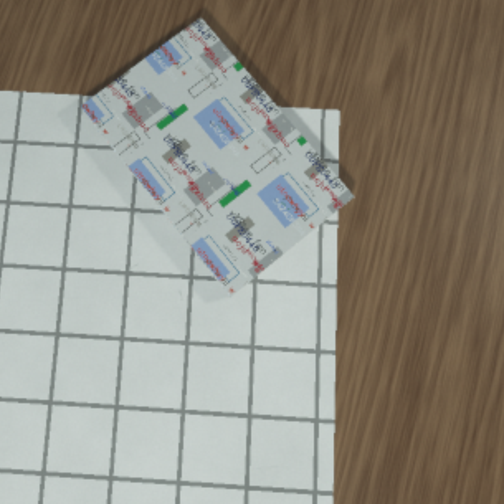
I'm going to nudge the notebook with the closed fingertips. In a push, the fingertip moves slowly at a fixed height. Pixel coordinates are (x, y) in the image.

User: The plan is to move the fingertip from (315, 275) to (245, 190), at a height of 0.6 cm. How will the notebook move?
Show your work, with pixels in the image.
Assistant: In the image, it goes mostly up.
The center of mass is at (214, 153).
The push's line passes through the center of mass.
Pushing up, through the center of mass, slides it with almost no turn.
Answer: It slides along with almost no turn.
